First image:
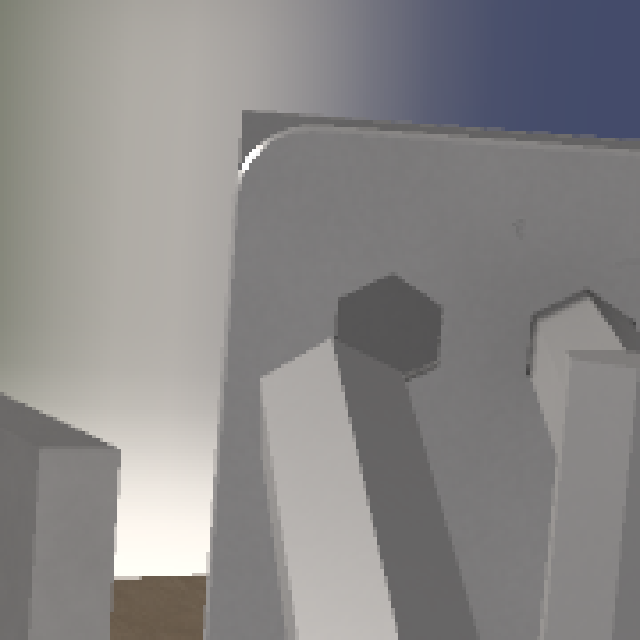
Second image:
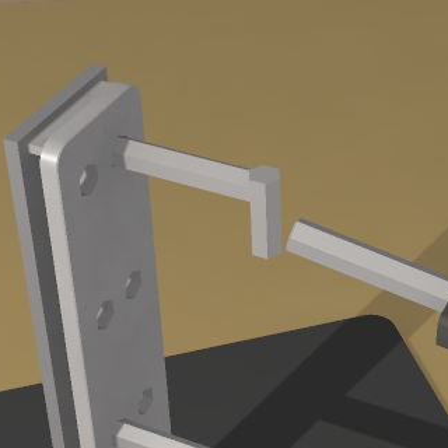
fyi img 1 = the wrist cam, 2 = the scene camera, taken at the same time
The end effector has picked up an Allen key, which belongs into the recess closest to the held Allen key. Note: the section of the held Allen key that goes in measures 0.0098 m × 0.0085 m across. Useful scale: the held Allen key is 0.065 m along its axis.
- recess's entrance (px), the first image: (388, 333)
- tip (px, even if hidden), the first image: (331, 409)
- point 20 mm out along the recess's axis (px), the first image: (383, 361)
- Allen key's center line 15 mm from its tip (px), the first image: (354, 520)
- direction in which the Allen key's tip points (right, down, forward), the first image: [-0.08, -0.43, 0.90]
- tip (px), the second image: (291, 233)
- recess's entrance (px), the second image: (89, 180)
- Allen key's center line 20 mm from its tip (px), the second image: (361, 261)
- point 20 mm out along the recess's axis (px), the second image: (149, 196)
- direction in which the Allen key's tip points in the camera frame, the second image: [-0.92, -0.38, 0.10]
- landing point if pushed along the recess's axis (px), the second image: (83, 176)
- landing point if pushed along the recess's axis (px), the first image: (362, 302)

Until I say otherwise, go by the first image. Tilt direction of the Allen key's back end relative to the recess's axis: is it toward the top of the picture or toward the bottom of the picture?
down

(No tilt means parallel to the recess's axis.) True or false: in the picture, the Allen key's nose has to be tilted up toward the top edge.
False

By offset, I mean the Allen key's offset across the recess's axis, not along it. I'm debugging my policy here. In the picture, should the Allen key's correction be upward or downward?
Downward

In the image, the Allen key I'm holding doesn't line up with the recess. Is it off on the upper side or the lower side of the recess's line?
upper

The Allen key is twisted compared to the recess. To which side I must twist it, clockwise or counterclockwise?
Clockwise

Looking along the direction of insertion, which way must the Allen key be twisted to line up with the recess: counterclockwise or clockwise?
clockwise

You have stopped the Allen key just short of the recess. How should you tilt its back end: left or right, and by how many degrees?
Left, 7.1°

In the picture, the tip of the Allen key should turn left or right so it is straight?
right
